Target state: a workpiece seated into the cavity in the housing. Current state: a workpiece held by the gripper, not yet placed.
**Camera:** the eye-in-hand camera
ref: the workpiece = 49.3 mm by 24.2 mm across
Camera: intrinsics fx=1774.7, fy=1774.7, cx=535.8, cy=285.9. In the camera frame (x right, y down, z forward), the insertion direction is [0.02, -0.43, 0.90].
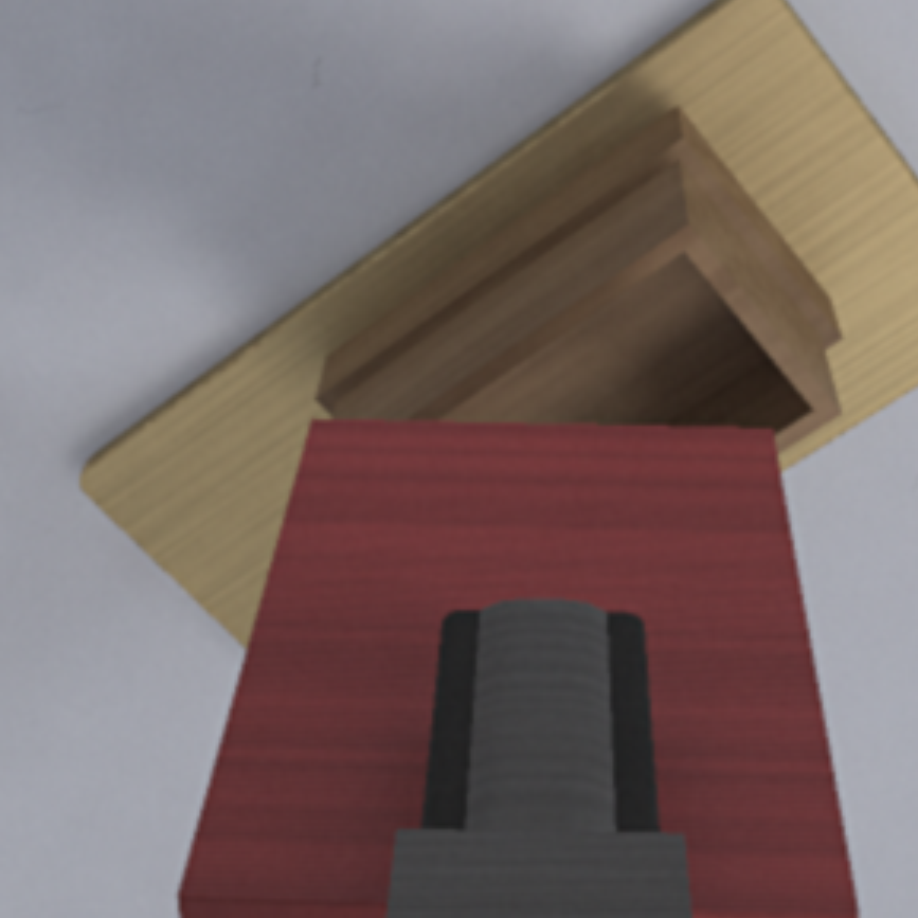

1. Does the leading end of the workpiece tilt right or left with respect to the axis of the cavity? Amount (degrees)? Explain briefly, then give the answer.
Leading end at [540, 517]
10 mm back along its center line: [538, 570]
If it were straight, that would be at [539, 569]
The difference has a component of 0.9 px left
At about 9.54 px/mm, that's 0.9 / 9.54 = 0.1 mm
Its tail end leans asin(0.1 / 10) = 1° that way, so its leading end points right
So: Right, 1°
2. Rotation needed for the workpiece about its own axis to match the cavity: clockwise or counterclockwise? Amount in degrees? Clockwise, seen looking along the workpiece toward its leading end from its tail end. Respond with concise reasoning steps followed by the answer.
Across its leading end, its midline runs from [317, 512] to [765, 522]
Matched to the cavity, that would run from [370, 627] to [724, 399]
So it's rolled about 39° clockwise
So: Counterclockwise, 39°
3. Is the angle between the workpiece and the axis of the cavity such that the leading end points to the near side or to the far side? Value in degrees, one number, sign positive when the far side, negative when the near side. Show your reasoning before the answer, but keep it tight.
If it were straight, the workpiece would be seen about 33° from end-on
It's seen about 33° from end-on
Its tail end leans 33 - 33 = 0°
So: 0
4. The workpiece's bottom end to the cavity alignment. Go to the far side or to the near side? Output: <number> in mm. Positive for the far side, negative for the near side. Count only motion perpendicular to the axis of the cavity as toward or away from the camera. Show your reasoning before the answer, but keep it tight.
Leading end at [540, 517], cavity at [575, 448]
Gap along the axis ≈ 19.4 mm
Pushed straight in, it lands at [543, 428]
Its miss has a component of 19.3 px to the near side
Scale that way ≈ 7.21 px/mm
Offset = 19.3 / 7.21 = 2.7 mm
So: 2.7
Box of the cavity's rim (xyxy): [343, 251, 814, 625]
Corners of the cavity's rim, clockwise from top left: [343, 484], [684, 251], [814, 410], [478, 625]
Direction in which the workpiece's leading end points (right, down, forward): [0.03, -0.44, 0.90]
